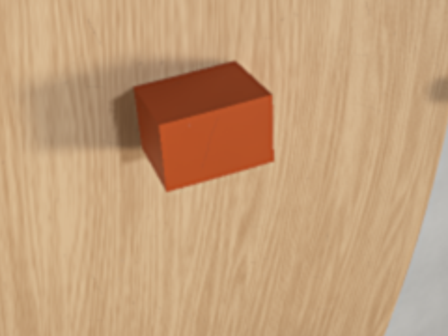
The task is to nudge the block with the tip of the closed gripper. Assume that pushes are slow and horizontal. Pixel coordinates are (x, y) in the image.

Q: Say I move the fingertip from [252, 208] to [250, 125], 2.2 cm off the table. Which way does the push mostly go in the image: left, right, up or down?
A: up

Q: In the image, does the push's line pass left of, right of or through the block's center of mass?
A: Right of it

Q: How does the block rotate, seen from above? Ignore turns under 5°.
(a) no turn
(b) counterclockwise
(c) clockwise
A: b
